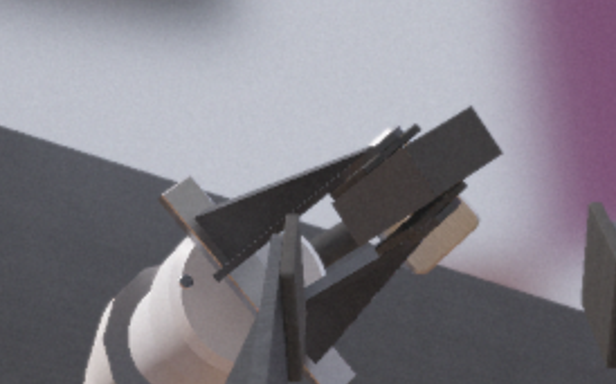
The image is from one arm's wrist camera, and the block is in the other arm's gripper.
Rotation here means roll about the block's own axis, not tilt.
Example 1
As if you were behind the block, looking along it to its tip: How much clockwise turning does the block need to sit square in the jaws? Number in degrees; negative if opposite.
7
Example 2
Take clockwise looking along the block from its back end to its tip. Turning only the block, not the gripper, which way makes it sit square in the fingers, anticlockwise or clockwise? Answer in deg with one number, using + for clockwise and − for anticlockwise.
7
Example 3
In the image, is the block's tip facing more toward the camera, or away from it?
toward
